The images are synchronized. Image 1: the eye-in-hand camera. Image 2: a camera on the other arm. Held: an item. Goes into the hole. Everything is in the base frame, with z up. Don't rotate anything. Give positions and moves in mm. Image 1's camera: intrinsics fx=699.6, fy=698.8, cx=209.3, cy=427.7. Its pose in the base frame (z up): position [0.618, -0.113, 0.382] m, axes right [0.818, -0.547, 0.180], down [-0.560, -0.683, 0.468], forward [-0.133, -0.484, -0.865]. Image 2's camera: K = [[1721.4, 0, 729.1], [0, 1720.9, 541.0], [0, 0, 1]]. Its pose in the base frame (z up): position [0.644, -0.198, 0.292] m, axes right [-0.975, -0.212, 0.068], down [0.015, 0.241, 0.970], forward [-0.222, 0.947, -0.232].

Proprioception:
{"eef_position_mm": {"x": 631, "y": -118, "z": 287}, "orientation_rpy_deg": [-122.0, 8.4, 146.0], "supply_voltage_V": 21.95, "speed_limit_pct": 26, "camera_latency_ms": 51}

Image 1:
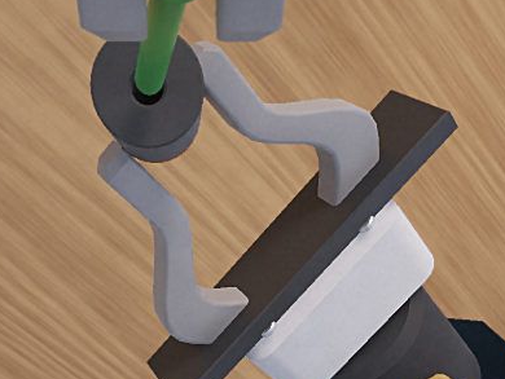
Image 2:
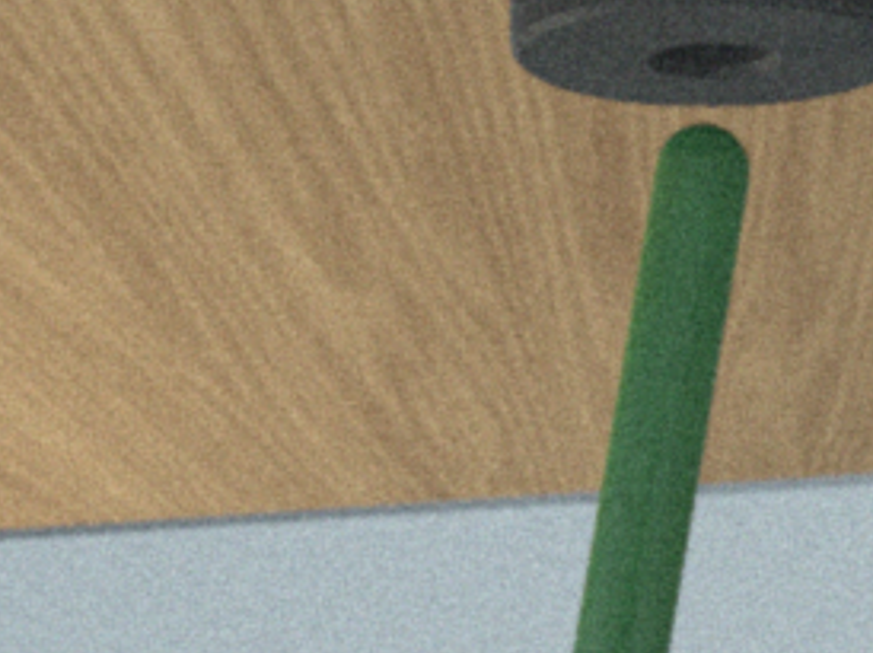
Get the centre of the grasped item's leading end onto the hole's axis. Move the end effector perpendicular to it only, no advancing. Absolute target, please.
{"x": 631, "y": -118, "z": 287}
